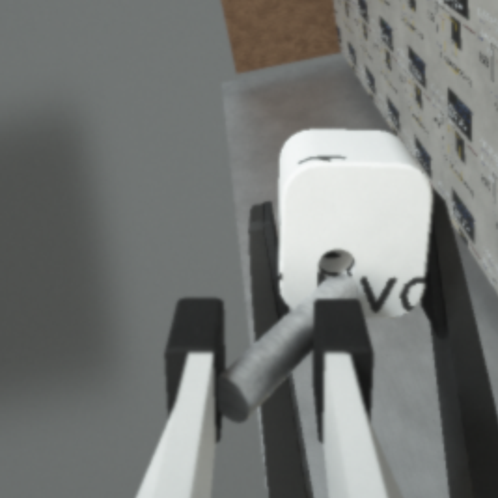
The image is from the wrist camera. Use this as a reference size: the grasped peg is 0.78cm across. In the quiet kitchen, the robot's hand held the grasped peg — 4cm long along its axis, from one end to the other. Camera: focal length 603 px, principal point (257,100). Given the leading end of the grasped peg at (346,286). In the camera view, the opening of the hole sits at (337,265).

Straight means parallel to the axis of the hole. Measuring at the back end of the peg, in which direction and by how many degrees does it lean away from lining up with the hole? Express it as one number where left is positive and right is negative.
+34.0°
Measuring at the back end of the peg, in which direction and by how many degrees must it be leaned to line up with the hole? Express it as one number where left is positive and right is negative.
-34.0°
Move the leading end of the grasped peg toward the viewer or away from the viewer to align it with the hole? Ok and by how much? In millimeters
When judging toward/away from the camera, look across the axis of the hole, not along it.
3 mm toward
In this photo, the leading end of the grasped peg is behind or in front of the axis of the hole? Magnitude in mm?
3 mm behind
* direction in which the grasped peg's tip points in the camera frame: [0.58, -0.22, 0.78]
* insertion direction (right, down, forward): [0.02, -0.25, 0.97]
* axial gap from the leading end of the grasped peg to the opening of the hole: 5 mm
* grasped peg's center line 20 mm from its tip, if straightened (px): (360,347)
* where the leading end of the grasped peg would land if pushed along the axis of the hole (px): (344,275)
